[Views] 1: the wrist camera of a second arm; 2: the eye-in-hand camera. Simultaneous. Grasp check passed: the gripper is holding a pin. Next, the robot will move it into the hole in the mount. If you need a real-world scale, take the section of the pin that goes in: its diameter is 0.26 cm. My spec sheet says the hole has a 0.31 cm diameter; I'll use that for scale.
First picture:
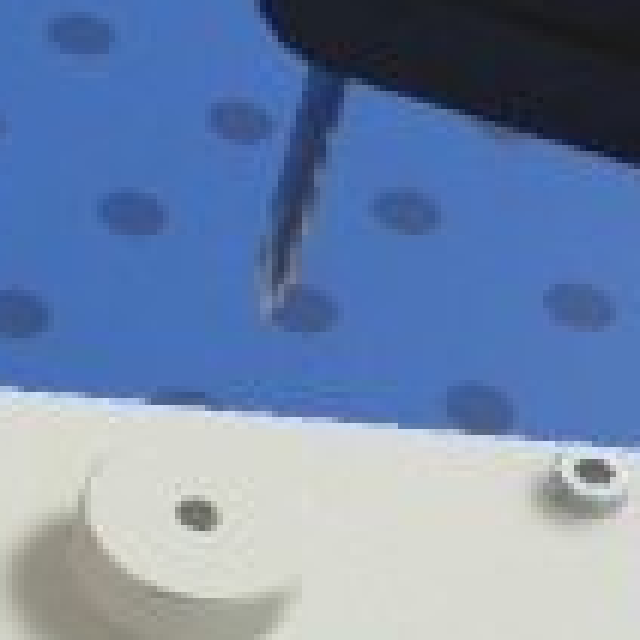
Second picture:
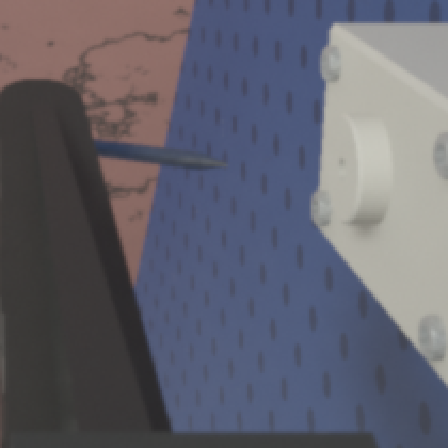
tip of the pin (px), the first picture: (262, 317)
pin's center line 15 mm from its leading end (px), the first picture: (319, 110)
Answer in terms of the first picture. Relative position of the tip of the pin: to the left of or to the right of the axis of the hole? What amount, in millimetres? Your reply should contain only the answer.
right, 0.8 mm
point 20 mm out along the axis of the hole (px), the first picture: (256, 289)
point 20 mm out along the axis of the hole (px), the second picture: (203, 169)
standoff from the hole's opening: 16.9 mm
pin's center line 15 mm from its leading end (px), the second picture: (124, 151)
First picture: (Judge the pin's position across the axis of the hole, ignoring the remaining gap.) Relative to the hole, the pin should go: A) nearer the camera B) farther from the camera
A
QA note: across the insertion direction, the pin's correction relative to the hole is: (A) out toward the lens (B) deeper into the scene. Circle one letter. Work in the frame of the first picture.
A
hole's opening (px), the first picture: (198, 514)
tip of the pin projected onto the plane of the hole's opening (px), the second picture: (344, 164)
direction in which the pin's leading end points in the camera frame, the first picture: [-0.15, 0.76, 0.63]
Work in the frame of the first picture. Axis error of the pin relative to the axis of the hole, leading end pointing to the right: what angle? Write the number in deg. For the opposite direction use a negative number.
-1
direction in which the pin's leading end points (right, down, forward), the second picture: [0.99, 0.13, 0.08]
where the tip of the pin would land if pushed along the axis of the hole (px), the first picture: (212, 505)
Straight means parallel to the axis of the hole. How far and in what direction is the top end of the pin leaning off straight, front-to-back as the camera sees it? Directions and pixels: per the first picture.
9° away from the camera
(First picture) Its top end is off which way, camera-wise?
Away from the camera.
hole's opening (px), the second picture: (342, 169)
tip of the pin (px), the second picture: (226, 164)
